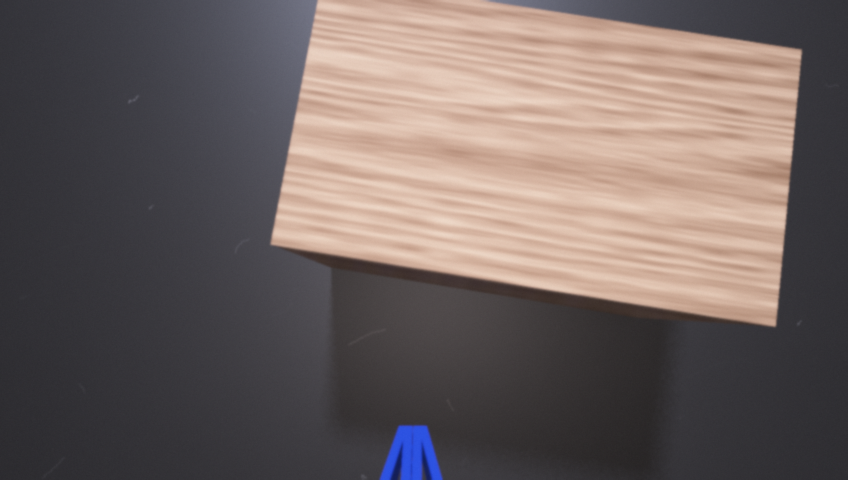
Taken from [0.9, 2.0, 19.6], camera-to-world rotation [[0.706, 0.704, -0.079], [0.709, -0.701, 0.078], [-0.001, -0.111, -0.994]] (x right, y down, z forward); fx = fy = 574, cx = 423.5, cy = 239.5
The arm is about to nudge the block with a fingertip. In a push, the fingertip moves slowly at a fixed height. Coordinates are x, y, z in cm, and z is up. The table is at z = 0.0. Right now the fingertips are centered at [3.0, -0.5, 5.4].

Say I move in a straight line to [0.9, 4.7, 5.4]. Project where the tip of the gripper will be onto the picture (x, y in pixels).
[500, 225]

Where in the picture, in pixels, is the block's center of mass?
[513, 183]

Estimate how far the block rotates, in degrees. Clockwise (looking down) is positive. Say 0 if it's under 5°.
0
